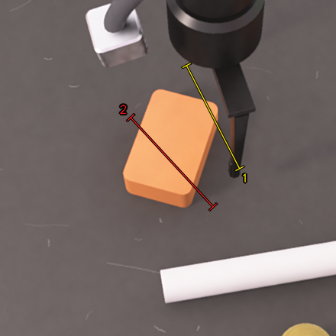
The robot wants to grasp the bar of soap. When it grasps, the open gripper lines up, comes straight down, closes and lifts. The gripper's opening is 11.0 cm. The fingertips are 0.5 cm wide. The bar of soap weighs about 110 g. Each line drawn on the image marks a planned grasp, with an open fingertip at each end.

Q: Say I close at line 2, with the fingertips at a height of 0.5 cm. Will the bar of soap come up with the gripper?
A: Yes
